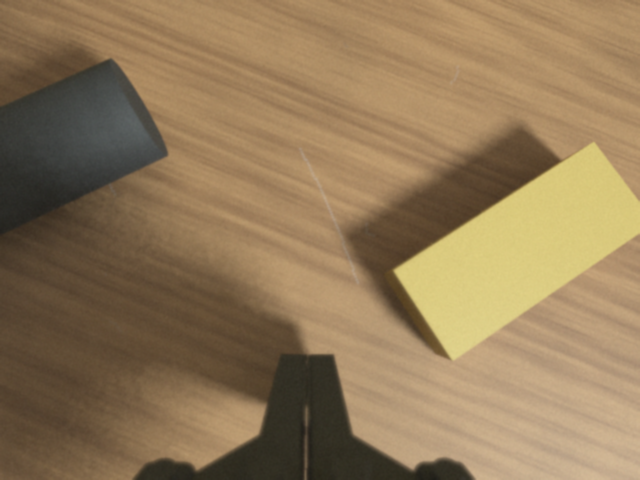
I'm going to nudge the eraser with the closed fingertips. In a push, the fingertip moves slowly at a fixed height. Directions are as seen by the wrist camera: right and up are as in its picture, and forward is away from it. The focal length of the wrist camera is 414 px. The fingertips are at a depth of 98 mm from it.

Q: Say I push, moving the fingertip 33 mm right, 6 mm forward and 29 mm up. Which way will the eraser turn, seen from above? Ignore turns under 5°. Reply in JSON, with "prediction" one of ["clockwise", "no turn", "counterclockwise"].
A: {"prediction": "clockwise"}

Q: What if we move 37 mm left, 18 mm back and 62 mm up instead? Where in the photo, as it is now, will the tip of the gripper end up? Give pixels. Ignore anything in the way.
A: (111, 96)

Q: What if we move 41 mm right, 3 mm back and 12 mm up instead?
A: (484, 339)

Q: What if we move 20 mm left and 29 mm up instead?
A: (222, 264)
